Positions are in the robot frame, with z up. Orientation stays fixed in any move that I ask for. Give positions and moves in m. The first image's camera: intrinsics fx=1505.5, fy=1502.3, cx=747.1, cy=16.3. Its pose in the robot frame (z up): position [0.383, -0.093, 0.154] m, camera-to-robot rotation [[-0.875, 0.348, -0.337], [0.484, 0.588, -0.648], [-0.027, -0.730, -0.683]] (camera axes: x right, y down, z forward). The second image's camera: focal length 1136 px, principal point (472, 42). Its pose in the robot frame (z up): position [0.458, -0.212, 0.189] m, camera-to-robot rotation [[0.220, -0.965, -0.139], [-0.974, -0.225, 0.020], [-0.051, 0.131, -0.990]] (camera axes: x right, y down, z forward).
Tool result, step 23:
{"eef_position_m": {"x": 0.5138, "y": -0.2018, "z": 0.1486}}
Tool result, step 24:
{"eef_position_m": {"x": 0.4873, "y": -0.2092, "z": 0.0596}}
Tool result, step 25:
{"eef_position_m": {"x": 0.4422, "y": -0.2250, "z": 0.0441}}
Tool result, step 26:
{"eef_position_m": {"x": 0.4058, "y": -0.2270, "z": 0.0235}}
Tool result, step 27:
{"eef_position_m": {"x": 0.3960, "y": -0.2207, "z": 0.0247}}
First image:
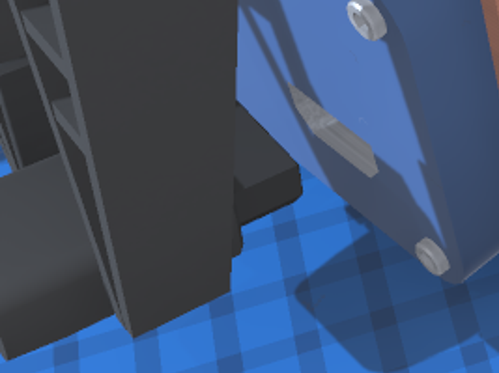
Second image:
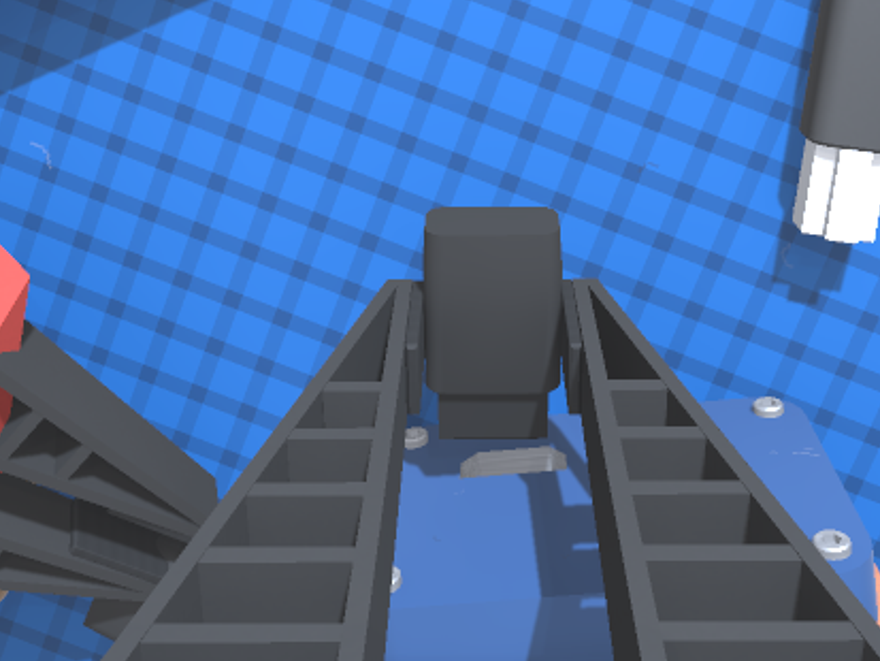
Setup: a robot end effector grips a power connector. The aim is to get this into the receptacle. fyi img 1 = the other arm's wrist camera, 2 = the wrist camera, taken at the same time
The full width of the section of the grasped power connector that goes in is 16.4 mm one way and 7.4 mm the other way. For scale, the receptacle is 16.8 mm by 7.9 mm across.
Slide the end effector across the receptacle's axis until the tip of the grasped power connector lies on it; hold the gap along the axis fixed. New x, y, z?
{"x": 0.3967, "y": -0.2226, "z": 0.0185}
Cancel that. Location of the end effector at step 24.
{"x": 0.4873, "y": -0.2092, "z": 0.0596}
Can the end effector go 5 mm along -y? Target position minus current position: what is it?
{"x": 0.0000, "y": -0.0050, "z": 0.0000}
